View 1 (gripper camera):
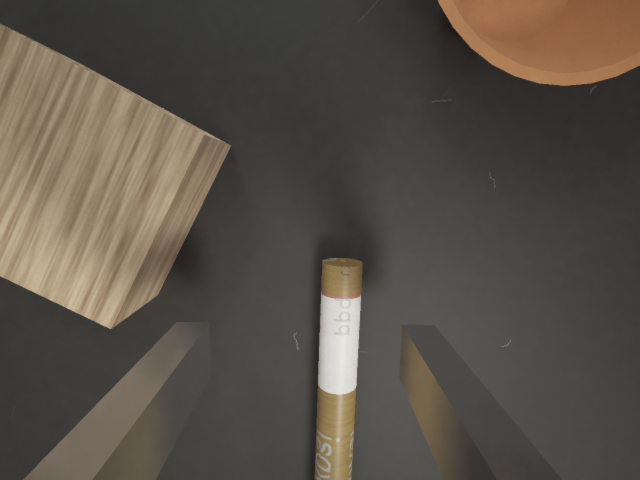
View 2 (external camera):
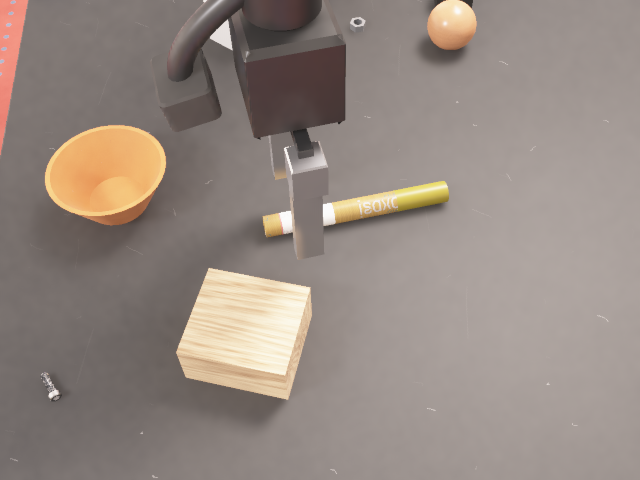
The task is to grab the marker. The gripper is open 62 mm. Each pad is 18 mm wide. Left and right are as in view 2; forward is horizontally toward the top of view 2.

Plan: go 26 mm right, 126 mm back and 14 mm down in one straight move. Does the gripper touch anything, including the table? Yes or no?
Yes
